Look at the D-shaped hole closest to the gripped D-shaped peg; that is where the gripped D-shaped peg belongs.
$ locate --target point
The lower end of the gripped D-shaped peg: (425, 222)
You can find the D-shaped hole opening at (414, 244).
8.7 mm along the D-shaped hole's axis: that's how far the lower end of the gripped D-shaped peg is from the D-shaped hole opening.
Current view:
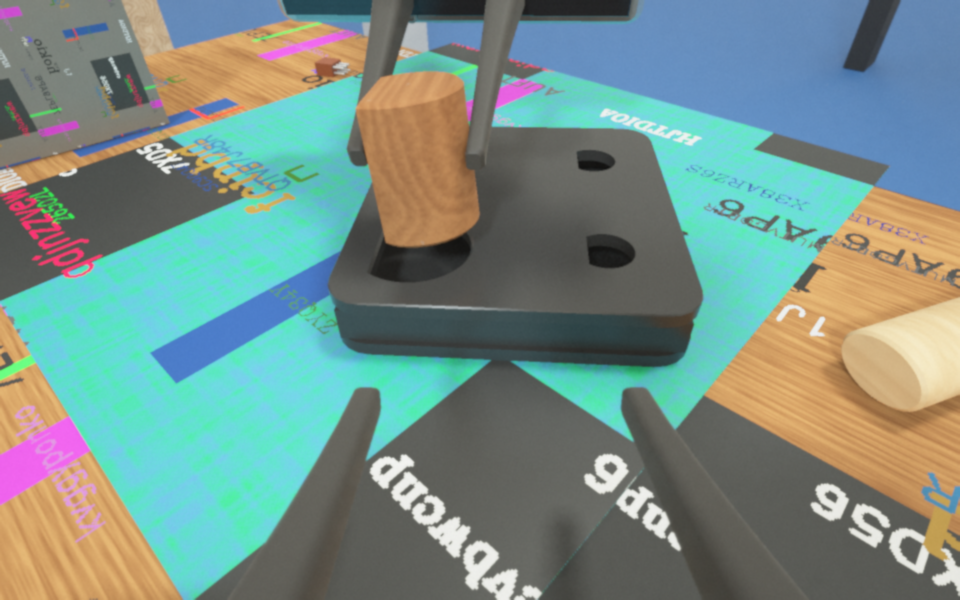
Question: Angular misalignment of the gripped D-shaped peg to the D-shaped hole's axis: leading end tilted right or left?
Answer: right

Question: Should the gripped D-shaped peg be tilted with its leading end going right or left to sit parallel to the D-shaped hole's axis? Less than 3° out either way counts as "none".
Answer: left

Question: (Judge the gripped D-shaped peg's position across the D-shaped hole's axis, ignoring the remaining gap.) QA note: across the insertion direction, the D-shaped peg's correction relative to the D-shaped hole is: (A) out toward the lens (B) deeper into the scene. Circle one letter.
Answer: B

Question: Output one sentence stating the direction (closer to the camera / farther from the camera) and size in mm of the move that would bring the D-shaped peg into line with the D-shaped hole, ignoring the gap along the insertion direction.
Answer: Move it 1.0 mm farther from the camera.

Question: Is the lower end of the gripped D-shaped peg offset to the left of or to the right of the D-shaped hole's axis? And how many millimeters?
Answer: right, 4.4 mm

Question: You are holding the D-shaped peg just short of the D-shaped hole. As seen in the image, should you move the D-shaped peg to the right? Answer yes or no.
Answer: No

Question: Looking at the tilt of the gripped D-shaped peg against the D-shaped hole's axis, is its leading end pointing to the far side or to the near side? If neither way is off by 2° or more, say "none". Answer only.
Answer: near side

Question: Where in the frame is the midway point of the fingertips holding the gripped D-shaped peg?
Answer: (415, 160)

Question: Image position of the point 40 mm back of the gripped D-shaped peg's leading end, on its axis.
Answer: (402, 91)

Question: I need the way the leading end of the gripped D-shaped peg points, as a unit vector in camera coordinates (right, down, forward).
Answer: [0.11, 0.82, 0.56]

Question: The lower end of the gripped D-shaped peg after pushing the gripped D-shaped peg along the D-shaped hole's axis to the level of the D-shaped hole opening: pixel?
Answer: (427, 245)

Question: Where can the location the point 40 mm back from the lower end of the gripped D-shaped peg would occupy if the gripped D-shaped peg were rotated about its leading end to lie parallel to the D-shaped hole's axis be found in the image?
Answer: (413, 95)

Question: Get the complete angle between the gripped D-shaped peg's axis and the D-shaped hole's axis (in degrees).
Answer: 8°
